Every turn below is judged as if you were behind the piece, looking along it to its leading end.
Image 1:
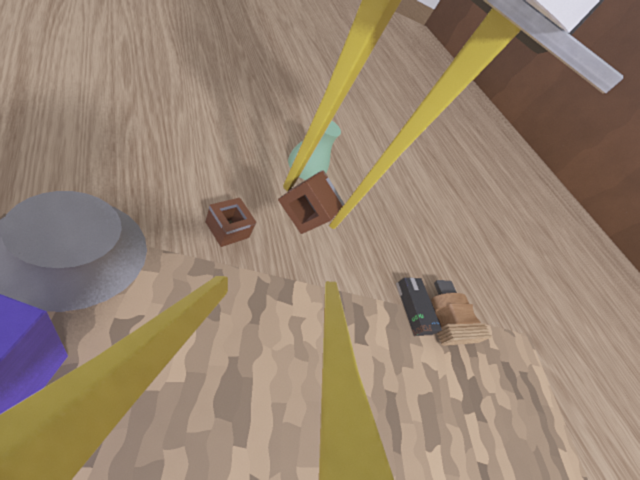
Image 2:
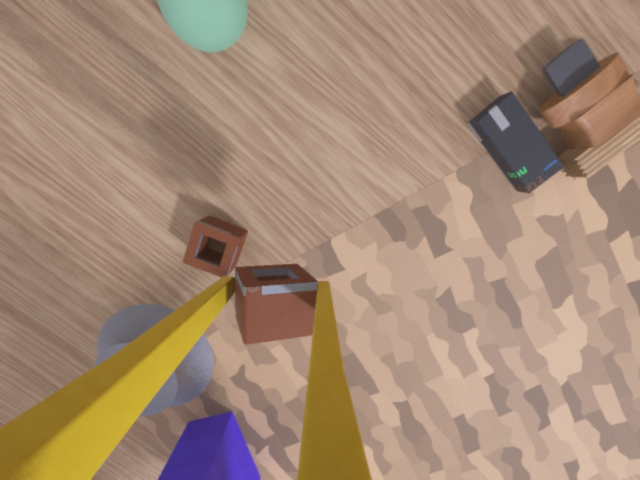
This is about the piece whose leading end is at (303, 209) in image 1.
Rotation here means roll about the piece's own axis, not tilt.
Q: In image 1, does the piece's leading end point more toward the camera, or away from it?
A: Toward
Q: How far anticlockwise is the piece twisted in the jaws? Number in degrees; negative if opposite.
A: 22
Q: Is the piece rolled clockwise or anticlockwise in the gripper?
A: Anticlockwise
